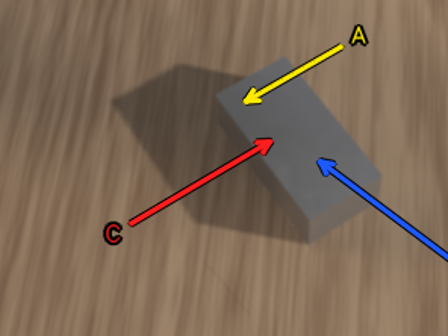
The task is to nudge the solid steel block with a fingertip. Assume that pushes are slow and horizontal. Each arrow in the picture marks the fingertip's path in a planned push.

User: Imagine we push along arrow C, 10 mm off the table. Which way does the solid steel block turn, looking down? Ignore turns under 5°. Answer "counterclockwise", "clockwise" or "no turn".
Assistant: clockwise
